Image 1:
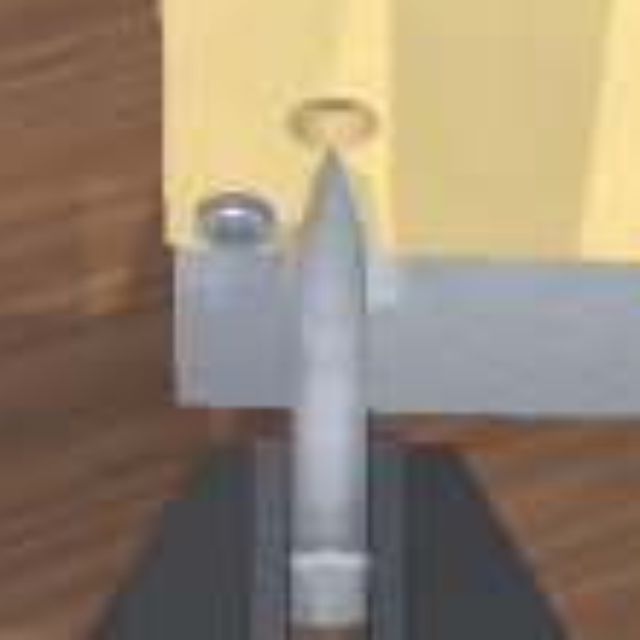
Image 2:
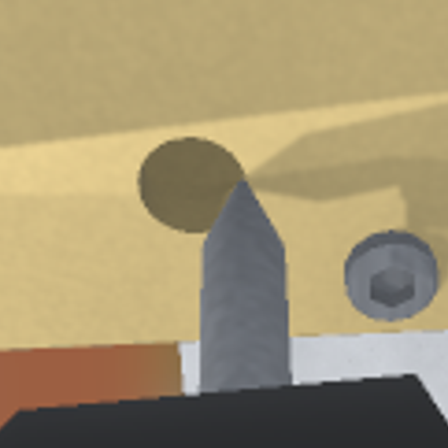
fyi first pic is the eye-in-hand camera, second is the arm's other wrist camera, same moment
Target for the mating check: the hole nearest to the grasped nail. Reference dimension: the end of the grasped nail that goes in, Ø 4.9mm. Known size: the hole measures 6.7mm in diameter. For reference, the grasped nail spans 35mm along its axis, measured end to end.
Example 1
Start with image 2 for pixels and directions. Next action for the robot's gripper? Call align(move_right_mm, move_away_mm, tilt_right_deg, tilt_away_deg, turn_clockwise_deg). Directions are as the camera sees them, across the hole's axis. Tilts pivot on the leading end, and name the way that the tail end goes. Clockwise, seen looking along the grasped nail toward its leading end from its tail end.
align(-3.0, 0.3, 0, 0, 0)
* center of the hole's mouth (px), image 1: [333, 125]
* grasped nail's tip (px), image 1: [331, 151]
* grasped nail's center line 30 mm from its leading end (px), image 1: [329, 530]
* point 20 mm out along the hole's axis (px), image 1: [331, 371]
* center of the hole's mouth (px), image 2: [192, 186]
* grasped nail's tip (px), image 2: [242, 185]
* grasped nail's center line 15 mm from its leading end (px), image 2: [245, 339]
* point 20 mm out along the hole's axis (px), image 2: [186, 401]
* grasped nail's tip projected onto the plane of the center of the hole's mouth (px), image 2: [242, 183]
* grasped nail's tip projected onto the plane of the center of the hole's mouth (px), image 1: [331, 149]
